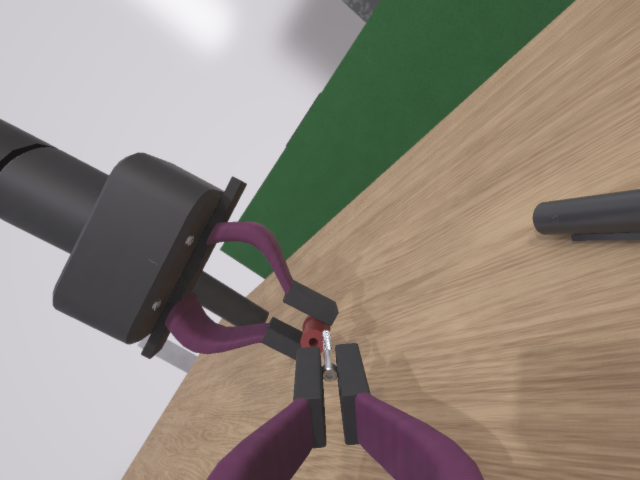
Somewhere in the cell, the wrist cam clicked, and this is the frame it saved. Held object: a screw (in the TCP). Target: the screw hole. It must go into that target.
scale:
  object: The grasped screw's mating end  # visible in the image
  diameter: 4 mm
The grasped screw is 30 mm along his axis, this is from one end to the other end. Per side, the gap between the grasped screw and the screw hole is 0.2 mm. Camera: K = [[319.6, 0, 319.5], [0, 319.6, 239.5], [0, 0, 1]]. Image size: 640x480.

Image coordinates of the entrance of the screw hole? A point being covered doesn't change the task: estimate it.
(313, 342)
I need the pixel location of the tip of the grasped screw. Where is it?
(326, 333)
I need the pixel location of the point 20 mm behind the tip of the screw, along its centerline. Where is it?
(328, 359)
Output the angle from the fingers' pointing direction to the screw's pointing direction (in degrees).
0.0
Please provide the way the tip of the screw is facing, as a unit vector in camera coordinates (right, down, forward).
[-0.03, -0.24, 0.97]
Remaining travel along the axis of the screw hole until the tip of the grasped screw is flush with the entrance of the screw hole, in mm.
1.4 mm
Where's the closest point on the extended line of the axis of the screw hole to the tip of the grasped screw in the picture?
(313, 343)
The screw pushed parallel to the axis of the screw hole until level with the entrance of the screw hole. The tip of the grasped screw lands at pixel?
(326, 332)
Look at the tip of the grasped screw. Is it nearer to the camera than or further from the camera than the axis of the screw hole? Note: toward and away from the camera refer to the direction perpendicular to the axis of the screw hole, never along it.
nearer
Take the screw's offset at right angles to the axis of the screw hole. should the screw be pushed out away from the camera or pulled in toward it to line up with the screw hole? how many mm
pushed out away from the camera, 5.8 mm
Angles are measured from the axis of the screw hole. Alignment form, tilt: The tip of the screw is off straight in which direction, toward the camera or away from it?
The tip is off straight by 11.7° toward the camera.
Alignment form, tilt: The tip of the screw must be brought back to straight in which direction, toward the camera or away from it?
The tip must be brought back 11.7° away from the camera.
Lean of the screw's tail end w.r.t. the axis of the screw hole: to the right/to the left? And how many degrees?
6.3° right
